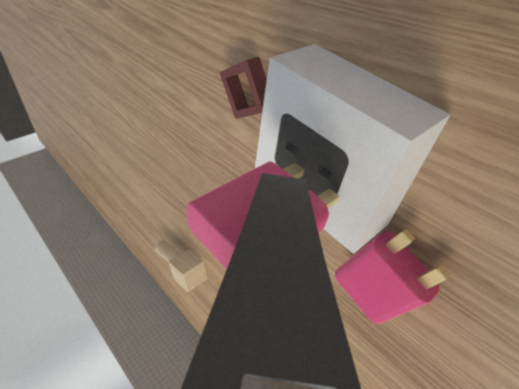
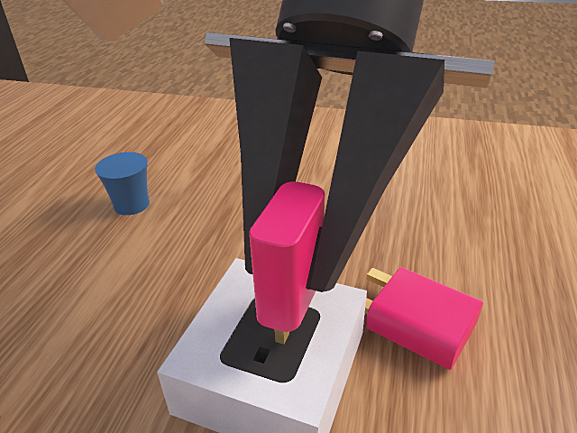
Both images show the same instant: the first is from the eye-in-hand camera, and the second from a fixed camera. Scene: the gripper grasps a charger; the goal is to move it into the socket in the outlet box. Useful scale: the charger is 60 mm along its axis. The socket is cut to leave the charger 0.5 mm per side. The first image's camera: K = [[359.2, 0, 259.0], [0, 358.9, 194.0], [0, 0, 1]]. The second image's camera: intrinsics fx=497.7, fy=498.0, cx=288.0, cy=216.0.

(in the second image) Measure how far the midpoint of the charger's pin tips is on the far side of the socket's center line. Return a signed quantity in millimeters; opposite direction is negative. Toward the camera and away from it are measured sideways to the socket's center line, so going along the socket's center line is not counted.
6.3
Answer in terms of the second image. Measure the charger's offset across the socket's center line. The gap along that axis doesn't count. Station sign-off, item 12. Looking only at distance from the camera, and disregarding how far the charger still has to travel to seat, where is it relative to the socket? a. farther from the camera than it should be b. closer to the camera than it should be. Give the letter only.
a
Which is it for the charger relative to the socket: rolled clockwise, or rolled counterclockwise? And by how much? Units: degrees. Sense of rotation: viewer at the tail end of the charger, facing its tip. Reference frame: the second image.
0°
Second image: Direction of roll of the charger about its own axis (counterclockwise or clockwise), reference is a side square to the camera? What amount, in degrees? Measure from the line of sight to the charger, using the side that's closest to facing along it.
Clockwise, 22°
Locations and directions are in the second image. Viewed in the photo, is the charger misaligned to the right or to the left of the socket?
Right
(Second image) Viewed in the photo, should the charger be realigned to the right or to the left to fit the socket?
Left
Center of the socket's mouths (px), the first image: [307, 159]
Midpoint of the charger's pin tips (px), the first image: [316, 181]
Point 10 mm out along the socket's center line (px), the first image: [293, 167]
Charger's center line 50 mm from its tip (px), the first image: [234, 232]
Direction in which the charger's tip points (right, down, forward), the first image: [0.74, -0.42, 0.53]
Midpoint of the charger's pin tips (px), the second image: [291, 319]
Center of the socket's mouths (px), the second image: [271, 335]
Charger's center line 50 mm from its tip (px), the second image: [289, 230]
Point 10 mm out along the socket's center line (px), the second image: [270, 319]
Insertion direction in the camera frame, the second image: [0.02, 0.80, 0.60]
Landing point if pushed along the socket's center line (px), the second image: [291, 322]
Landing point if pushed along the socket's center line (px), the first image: [319, 179]
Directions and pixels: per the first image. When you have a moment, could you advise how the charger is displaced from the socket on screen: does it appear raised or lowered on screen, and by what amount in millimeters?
Lowered, 11.0 mm
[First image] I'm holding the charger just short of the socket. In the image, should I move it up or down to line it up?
up
